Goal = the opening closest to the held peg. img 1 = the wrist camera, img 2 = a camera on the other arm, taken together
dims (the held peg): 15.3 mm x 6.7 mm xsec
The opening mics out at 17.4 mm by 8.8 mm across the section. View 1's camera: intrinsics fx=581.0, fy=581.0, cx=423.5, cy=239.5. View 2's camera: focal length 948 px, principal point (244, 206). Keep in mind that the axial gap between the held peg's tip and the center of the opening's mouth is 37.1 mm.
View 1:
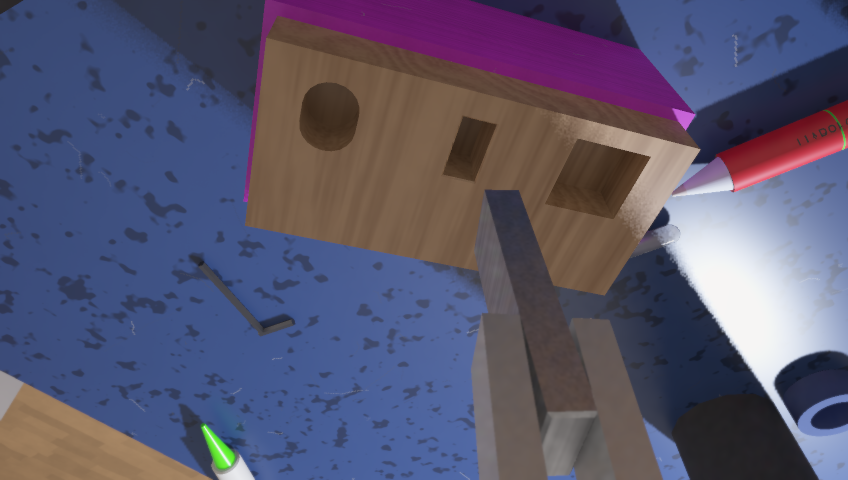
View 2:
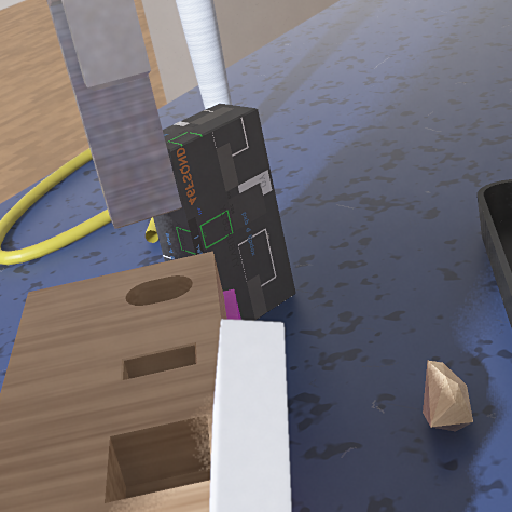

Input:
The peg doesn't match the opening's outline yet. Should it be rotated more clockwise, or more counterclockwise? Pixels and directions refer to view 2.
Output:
It should be rotated more clockwise.
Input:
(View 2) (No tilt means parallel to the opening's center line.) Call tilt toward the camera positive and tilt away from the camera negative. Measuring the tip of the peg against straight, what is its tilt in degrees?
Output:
-3°
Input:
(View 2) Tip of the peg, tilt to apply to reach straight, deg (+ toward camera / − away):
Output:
3°
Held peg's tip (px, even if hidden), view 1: (495, 219)
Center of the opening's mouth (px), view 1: (469, 151)
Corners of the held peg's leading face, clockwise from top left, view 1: (486, 190), (514, 190), (503, 247), (476, 246)
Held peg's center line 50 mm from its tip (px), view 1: (560, 447)
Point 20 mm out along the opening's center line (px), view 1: (476, 195)
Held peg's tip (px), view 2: (146, 213)
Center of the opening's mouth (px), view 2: (158, 361)
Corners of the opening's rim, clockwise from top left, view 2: (123, 359), (194, 343), (195, 363), (122, 379)
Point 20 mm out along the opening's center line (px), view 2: (138, 287)
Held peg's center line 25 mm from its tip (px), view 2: (117, 108)
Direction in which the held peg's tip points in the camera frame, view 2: [0.19, 0.88, 0.44]
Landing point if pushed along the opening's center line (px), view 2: (184, 355)
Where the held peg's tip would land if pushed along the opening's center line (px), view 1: (476, 130)
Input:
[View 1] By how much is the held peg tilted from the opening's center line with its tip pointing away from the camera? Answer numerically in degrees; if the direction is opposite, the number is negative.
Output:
-1
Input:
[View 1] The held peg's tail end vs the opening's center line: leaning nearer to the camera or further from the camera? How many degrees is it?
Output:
Further, 1°
